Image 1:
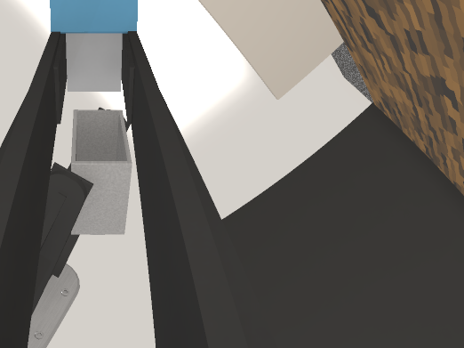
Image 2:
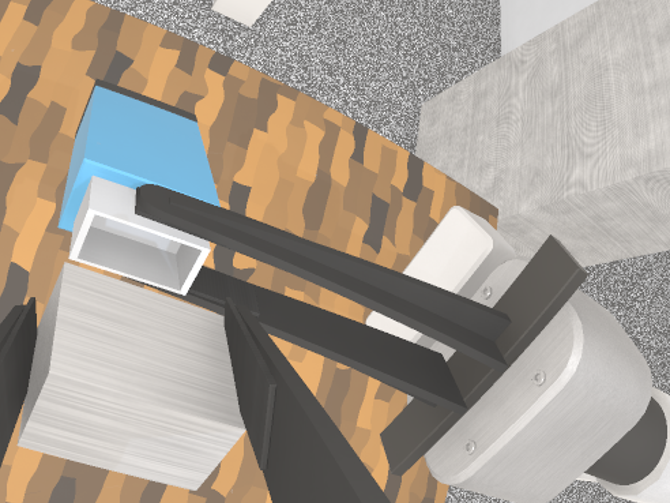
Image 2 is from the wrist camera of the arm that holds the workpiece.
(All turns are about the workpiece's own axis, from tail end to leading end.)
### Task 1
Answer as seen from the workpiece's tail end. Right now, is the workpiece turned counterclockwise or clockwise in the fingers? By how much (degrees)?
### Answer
23° clockwise
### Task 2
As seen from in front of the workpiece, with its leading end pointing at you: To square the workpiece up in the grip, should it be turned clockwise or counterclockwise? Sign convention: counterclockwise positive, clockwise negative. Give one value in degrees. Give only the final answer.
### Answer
-23
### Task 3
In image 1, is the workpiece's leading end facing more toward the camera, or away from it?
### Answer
Toward
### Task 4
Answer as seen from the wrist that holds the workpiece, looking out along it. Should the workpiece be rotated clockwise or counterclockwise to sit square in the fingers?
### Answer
Counterclockwise
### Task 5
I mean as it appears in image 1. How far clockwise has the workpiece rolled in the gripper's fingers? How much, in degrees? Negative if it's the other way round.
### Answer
-23
